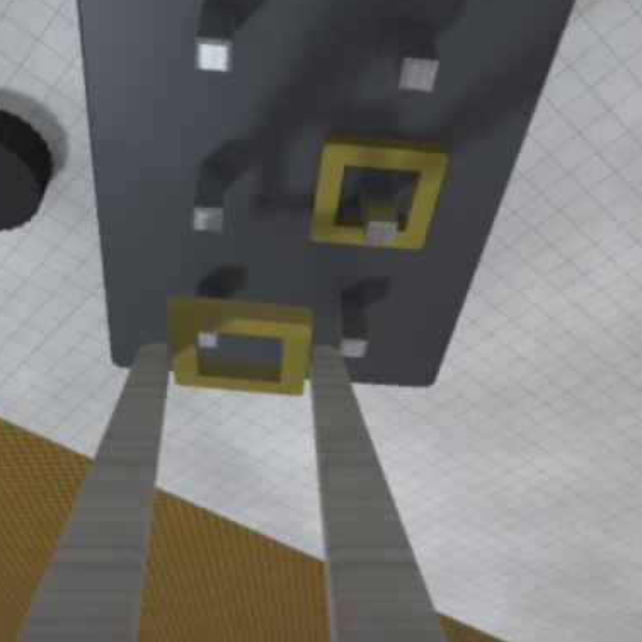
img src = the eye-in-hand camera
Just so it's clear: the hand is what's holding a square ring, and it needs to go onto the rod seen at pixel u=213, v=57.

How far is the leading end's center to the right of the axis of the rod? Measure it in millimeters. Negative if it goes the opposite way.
10.4
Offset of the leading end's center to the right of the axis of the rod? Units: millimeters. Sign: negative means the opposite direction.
10.4
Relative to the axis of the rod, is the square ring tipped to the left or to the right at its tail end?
Left
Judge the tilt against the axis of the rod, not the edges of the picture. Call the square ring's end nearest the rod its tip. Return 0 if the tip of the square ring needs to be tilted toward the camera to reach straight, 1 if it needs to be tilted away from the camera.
1
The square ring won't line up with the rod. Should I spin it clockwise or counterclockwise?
Spin it 3° clockwise.
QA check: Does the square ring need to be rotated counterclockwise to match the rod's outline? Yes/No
No
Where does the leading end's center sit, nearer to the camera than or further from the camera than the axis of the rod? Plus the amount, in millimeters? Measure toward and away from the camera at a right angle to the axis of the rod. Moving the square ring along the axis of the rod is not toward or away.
Further, 48.3 mm
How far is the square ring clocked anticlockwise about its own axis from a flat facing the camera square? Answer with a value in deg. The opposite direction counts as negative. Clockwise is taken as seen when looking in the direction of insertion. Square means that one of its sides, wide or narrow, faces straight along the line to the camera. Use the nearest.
4
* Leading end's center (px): [241, 339]
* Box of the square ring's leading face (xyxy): [168, 293, 313, 379]
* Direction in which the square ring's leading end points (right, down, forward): [0.07, -0.81, 0.58]
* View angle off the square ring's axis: 57°
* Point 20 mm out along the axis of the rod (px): [204, 116]
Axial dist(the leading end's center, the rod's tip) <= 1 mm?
No
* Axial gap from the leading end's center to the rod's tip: 23.3 mm
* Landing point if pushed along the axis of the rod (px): [246, 263]
